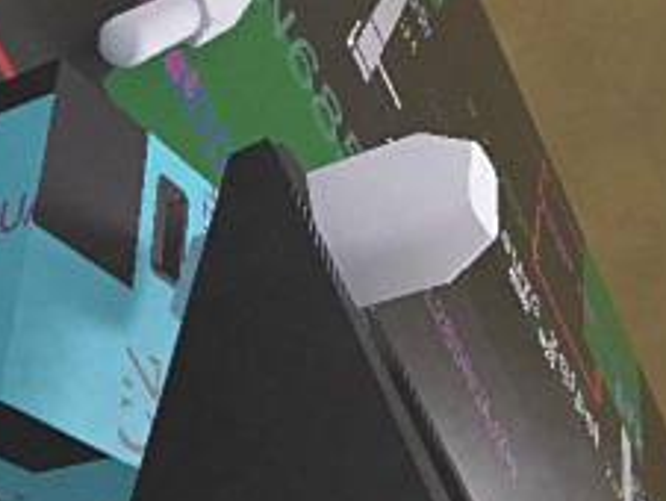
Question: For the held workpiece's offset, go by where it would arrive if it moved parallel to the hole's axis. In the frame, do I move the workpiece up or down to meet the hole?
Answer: up
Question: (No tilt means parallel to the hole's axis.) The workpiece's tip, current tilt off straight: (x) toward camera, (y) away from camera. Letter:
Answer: y
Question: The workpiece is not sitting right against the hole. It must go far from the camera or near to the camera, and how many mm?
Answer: Far from the camera, by 5.0 mm.
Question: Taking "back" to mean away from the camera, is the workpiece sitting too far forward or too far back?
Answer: too far forward
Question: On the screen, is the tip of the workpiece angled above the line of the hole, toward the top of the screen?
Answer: No
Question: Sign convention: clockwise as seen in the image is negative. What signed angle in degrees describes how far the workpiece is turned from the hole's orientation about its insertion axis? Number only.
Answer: -15.7
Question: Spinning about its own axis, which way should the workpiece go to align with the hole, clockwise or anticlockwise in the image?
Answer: It should go anticlockwise.
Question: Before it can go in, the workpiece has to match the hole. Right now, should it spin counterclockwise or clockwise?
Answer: counterclockwise
